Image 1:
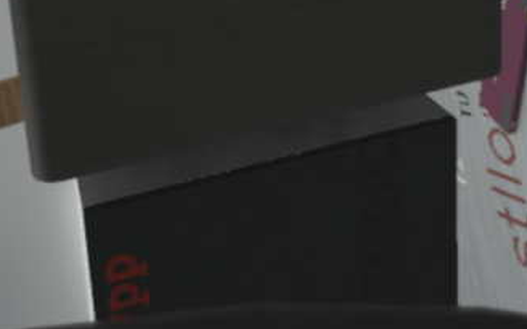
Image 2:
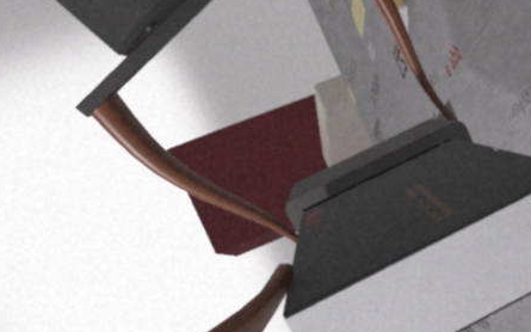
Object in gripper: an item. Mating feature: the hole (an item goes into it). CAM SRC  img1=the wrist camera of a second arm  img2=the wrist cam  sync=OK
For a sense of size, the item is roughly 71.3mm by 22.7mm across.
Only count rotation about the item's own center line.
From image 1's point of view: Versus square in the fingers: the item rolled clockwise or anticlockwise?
Clockwise
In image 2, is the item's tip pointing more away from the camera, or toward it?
Away
